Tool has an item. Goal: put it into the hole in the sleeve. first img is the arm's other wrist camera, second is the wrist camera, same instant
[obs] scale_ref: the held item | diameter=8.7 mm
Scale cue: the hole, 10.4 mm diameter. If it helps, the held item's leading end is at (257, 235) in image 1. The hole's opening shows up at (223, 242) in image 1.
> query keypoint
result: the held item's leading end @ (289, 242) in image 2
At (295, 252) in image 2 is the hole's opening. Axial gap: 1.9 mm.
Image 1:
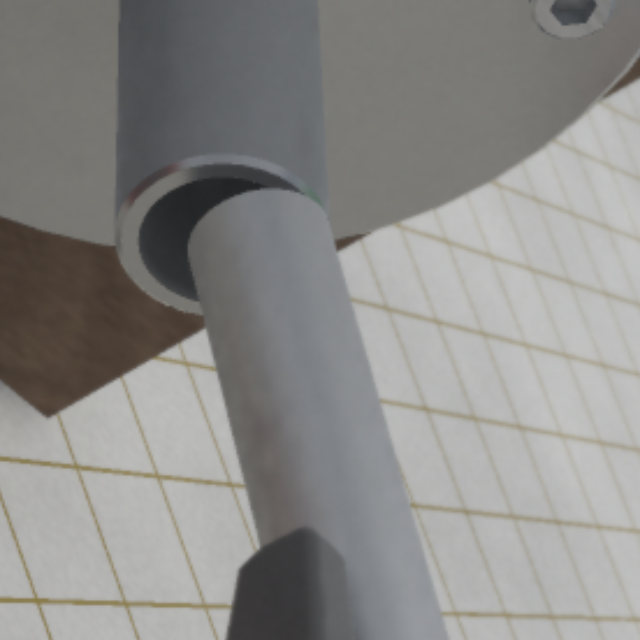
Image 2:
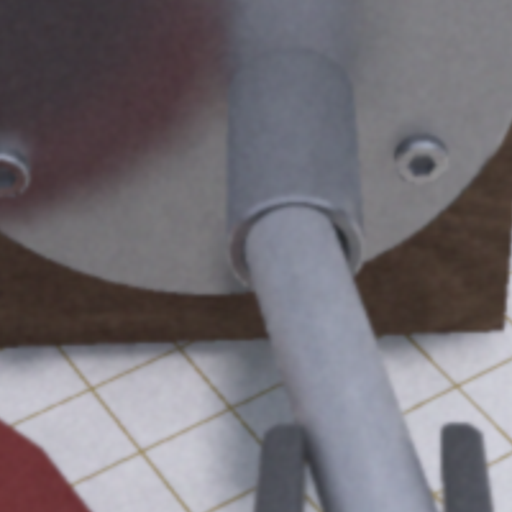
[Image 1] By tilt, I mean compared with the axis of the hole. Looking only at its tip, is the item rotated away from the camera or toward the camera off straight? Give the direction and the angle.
Toward the camera, 6°

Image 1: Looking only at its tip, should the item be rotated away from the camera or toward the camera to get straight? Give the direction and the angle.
Away from the camera, 6°

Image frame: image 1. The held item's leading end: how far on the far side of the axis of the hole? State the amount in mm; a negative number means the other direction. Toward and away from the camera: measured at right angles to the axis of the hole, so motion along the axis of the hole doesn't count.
-2.3

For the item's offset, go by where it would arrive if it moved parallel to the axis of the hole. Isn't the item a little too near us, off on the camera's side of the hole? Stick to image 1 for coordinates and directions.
Yes

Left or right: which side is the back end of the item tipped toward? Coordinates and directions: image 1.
Right
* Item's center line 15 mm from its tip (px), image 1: (309, 428)
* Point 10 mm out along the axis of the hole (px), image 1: (225, 358)
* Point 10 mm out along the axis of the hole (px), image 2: (298, 326)
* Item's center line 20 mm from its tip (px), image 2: (335, 379)
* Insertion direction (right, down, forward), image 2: [-0.05, -0.76, 0.64]
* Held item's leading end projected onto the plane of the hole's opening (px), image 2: (289, 229)
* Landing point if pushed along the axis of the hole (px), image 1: (256, 214)
